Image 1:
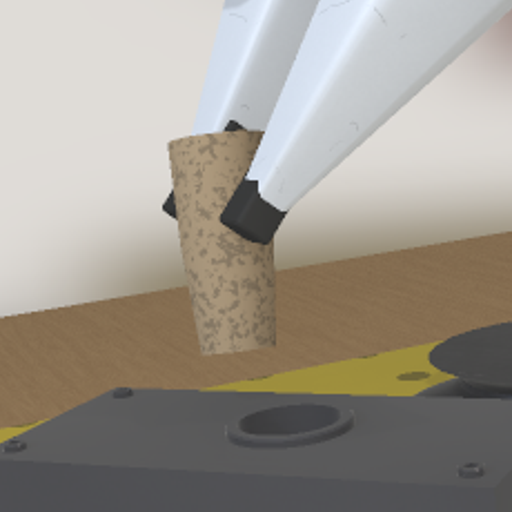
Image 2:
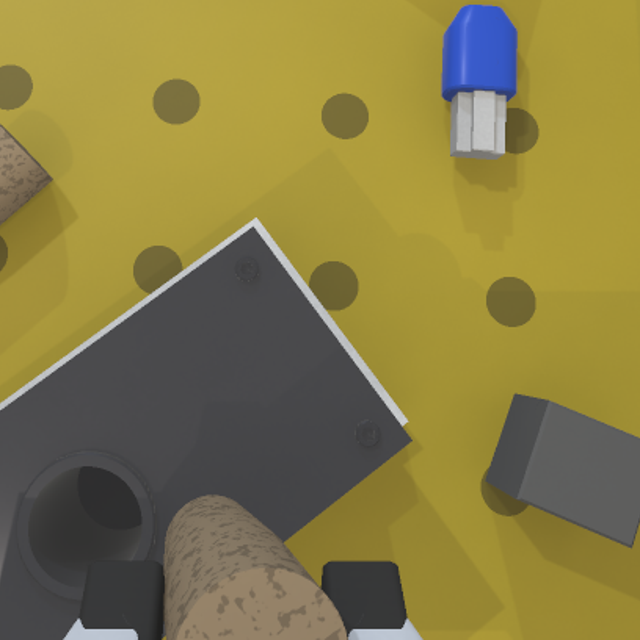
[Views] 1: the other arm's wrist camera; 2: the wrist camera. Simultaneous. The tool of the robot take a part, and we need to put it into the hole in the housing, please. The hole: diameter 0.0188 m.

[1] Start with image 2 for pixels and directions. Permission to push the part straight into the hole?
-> No. Tilt the part's back end 10 degrees to the left and 4 degrees toward the top of the picture, pivoting on its tip. Move the part 21.1 mm to the left and 0.6 mm toward the top of the picture. Then push it straight in.
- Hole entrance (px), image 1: (289, 419)
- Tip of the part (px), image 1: (238, 350)
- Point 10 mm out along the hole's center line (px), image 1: (284, 363)
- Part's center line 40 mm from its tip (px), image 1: (216, 142)
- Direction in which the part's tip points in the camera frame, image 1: [0.12, 0.98, -0.16]
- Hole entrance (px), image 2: (85, 526)
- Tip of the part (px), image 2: (211, 543)
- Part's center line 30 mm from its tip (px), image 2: (244, 622)
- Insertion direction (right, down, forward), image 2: [0.00, 0.20, 0.98]
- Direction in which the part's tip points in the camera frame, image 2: [-0.17, 0.14, 0.98]
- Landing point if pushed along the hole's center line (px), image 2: (213, 530)
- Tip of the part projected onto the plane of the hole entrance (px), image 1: (243, 396)
